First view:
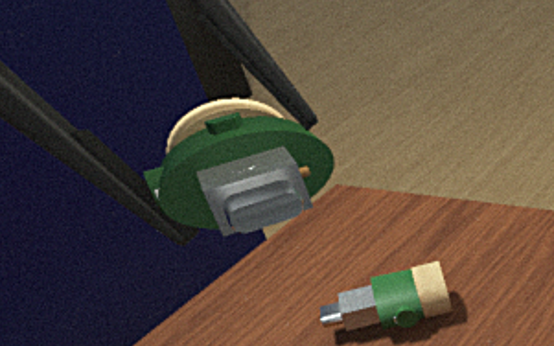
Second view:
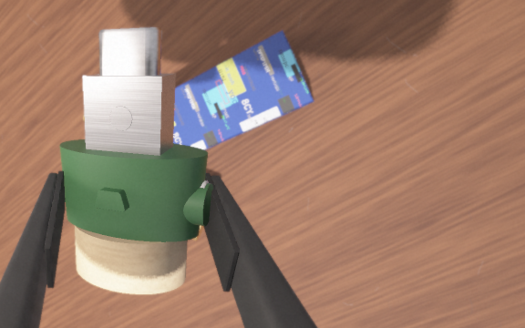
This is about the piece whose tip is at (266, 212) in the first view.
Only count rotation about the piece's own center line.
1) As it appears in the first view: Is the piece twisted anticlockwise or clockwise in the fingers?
clockwise
